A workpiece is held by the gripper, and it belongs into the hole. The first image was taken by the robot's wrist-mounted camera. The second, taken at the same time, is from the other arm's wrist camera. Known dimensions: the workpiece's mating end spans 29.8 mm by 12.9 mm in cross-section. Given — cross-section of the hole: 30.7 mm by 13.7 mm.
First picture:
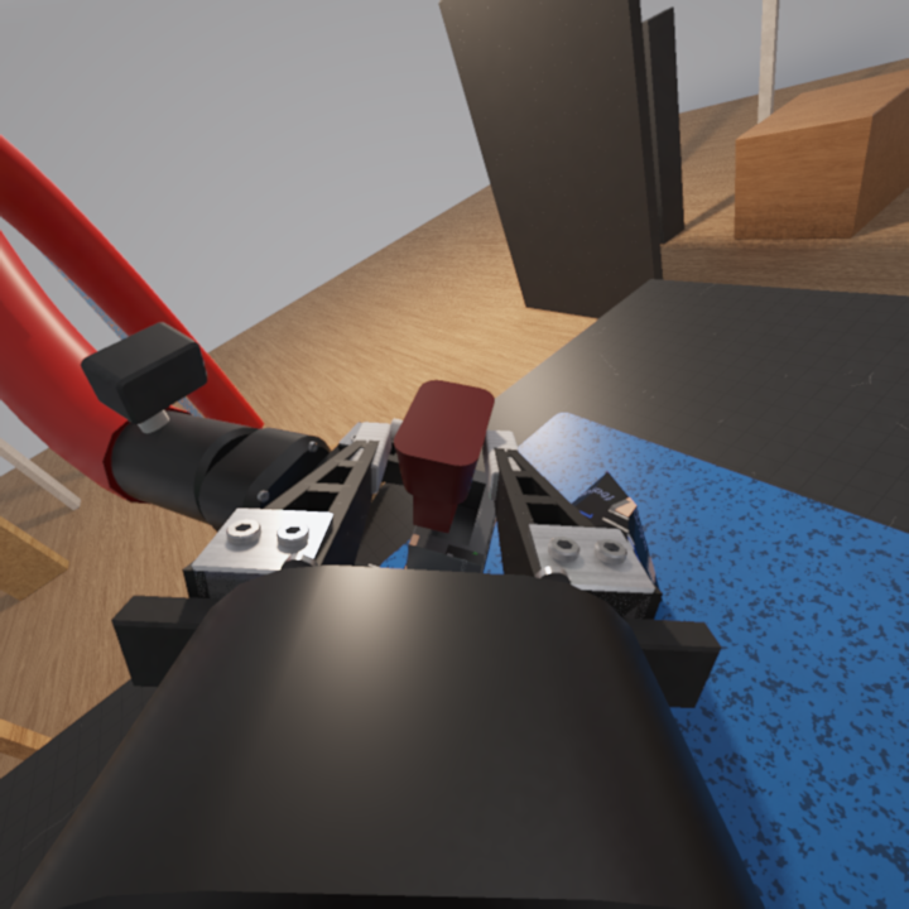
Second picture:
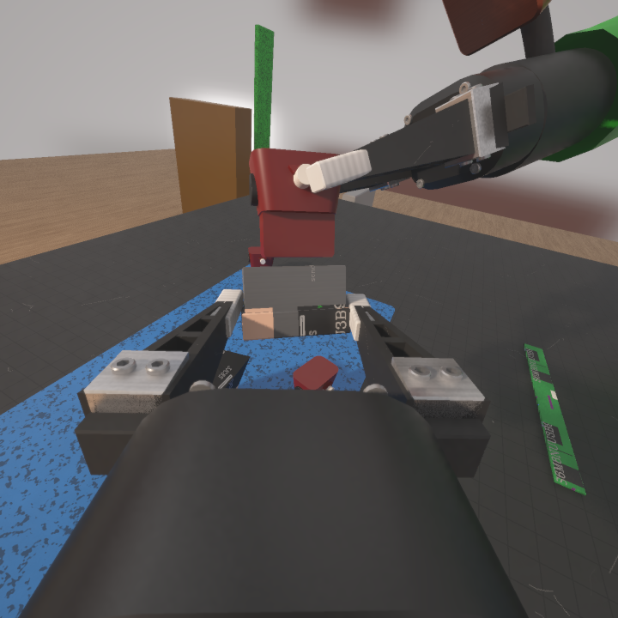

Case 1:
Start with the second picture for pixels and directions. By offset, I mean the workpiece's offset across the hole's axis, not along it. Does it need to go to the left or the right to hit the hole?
left
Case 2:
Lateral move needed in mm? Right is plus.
-3 mm
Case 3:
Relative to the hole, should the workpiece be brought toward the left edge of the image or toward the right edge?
It should be brought toward the left edge.
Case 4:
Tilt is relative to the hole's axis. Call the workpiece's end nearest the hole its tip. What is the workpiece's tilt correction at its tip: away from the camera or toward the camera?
The tip needs 2° toward the camera.
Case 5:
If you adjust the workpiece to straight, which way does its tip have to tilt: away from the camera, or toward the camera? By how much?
Toward the camera, 2 degrees
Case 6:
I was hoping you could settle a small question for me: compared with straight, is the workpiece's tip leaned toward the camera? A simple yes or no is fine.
No
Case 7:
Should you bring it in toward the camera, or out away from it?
Out away from it
